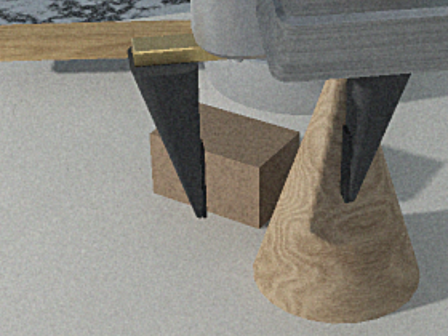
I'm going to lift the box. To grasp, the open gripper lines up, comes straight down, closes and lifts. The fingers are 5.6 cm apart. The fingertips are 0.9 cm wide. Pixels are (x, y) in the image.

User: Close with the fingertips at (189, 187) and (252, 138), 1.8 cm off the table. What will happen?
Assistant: It's held firmly, and lifts cleanly.
